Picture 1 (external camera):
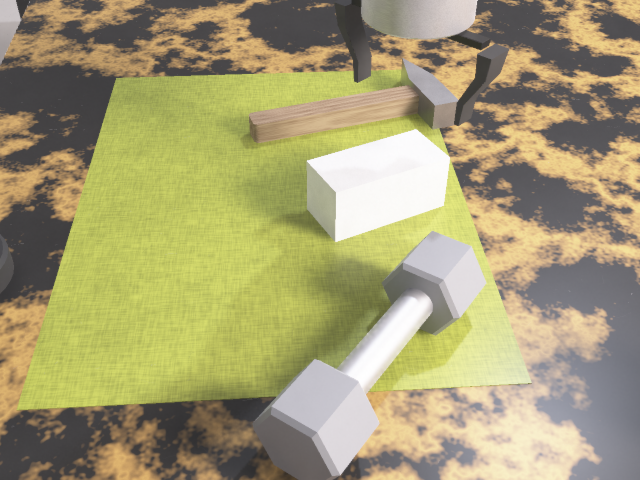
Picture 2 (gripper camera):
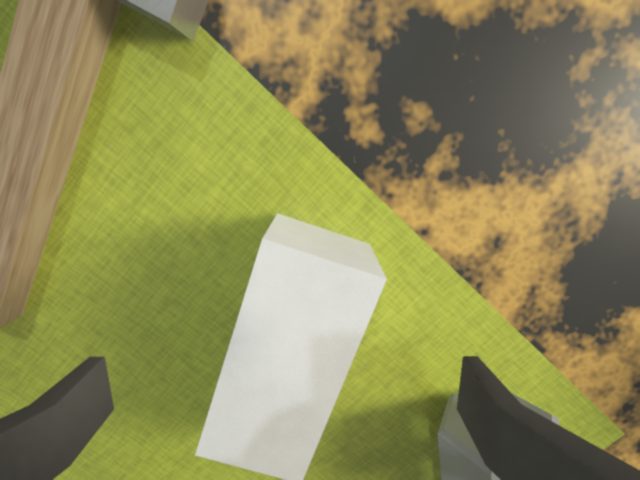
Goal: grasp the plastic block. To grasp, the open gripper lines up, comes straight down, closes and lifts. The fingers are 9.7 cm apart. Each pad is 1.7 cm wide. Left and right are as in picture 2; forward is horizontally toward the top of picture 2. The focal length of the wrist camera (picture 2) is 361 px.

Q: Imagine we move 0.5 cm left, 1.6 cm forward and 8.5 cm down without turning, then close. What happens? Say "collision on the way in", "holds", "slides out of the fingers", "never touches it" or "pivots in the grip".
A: holds

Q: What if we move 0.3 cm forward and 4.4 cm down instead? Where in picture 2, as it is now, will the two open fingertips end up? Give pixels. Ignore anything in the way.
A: [171, 305] and [418, 305]
